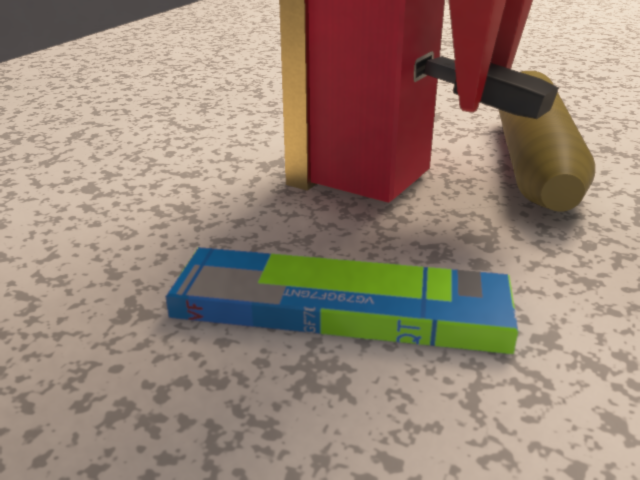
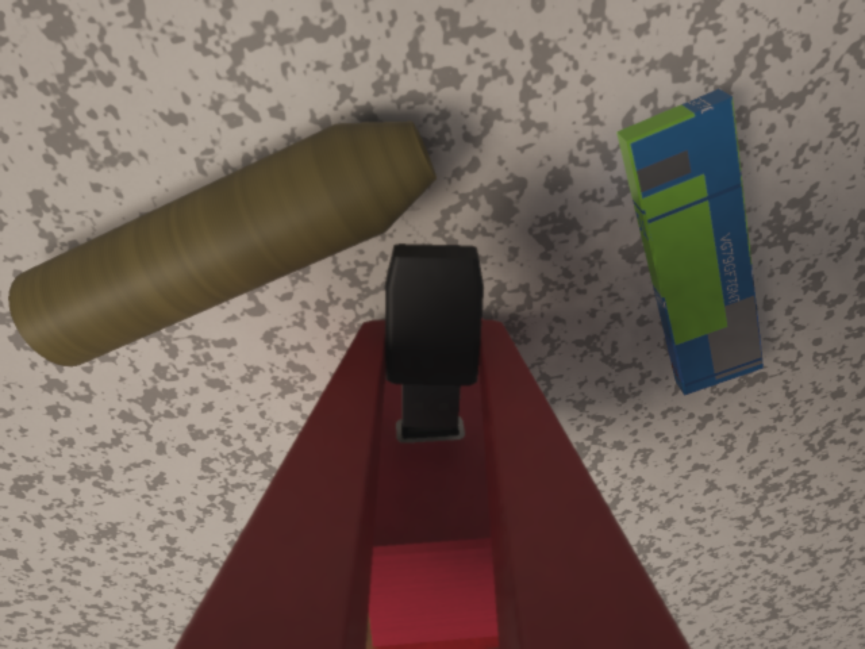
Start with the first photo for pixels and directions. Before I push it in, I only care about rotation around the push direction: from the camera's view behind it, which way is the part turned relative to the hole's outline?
Clockwise

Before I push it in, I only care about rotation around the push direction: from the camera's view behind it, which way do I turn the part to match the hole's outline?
Counterclockwise

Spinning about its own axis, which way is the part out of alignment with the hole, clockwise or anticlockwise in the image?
It's out clockwise.

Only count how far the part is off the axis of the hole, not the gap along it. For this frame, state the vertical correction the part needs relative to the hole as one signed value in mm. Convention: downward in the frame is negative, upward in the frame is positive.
-0.9 mm

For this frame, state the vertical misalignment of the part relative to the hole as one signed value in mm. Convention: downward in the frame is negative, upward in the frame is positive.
+0.9 mm

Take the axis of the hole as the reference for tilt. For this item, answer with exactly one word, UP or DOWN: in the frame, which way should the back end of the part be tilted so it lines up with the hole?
UP
